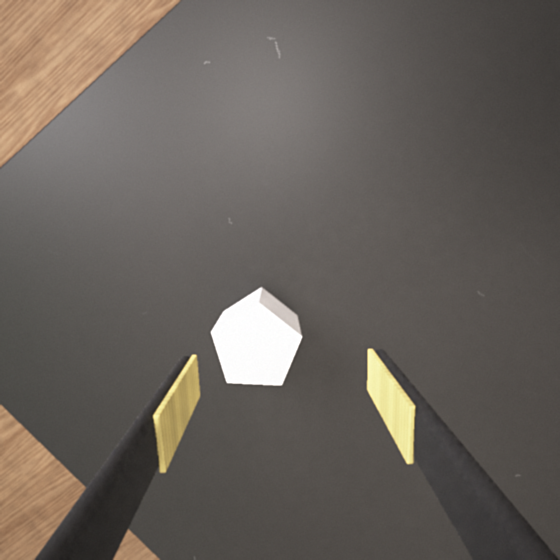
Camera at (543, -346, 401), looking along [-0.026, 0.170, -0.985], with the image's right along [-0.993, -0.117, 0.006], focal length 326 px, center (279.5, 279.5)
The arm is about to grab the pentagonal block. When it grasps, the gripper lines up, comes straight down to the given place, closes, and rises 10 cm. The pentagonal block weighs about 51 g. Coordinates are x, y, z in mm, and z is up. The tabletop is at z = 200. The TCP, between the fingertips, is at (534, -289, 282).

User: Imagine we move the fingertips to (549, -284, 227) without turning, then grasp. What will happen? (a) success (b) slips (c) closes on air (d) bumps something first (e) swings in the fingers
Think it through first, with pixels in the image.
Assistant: Open fingertips: (194, 335) and (313, 331)
Their height above the table: 27 mm
Way in: clear.
The fingers overlap it by 13 mm from their tips.
Width at the pads: 46 mm
Once gripped, the pads press on it head-on.
Weight: about 51 g
Center of mass: (258, 335), 4 mm horizontally from the middle of where it's gripped
The pads can hold that.
Answer: a

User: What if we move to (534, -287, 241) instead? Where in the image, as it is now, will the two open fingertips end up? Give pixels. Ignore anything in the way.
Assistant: (217, 343) and (345, 339)

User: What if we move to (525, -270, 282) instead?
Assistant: (218, 423) and (382, 417)

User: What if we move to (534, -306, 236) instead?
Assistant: (221, 305) and (349, 301)

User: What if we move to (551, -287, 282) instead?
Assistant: (154, 376) and (323, 370)
